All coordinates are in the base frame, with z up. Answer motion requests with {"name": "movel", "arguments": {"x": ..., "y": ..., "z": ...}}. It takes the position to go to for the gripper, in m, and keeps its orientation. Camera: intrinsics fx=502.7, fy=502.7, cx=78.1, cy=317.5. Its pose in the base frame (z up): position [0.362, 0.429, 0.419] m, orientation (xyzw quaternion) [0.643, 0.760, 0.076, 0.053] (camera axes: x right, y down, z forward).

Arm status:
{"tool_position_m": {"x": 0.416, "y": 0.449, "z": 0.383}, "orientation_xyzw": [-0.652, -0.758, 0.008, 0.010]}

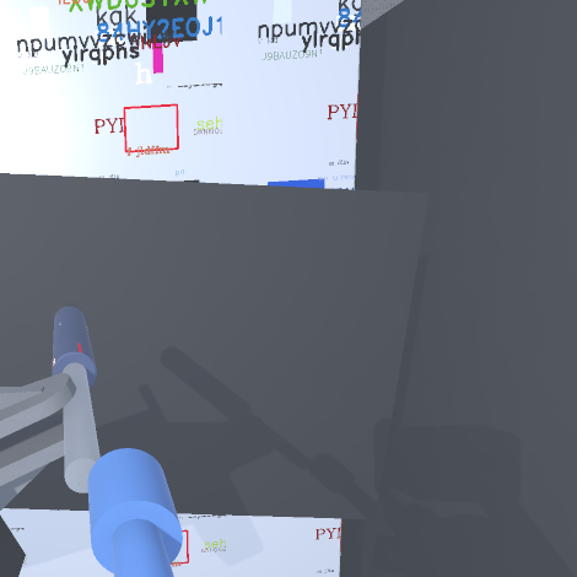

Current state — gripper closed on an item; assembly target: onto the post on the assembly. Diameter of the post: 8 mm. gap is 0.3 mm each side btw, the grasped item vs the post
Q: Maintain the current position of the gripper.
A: {"name": "movel", "arguments": {"x": 0.416, "y": 0.449, "z": 0.383}}

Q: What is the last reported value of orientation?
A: [-0.652, -0.758, 0.008, 0.010]

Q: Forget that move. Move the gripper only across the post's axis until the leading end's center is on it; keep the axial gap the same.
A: {"name": "movel", "arguments": {"x": 0.418, "y": 0.441, "z": 0.383}}
